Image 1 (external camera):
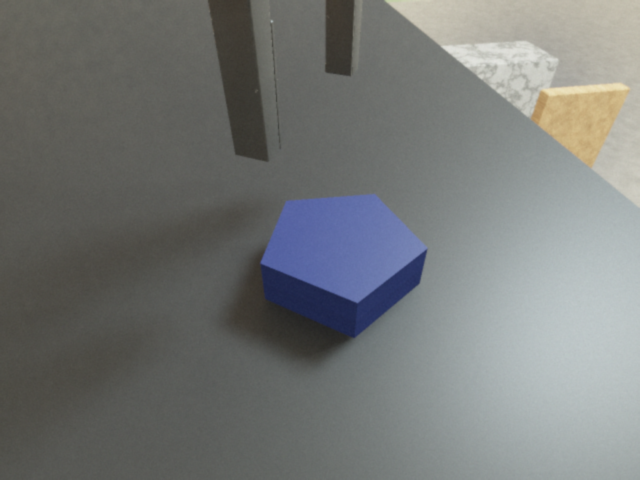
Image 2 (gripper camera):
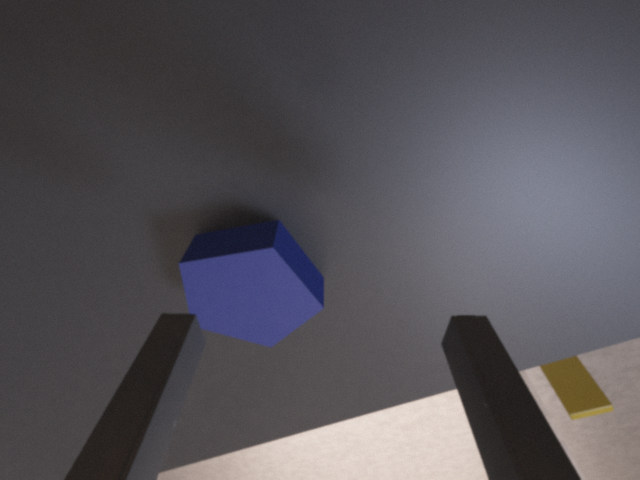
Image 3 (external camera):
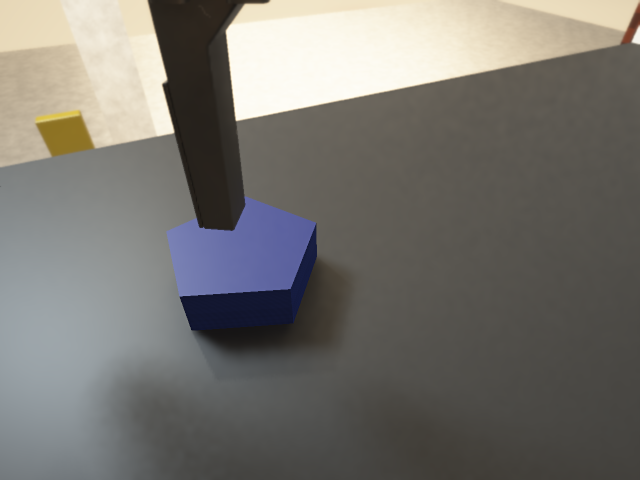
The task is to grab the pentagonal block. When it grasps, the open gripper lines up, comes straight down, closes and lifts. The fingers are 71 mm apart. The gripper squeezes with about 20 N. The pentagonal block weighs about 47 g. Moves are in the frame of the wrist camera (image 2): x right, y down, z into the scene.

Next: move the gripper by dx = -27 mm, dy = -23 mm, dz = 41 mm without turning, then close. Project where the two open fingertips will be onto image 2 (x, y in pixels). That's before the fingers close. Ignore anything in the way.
(173, 246) and (341, 246)

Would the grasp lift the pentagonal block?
Yes
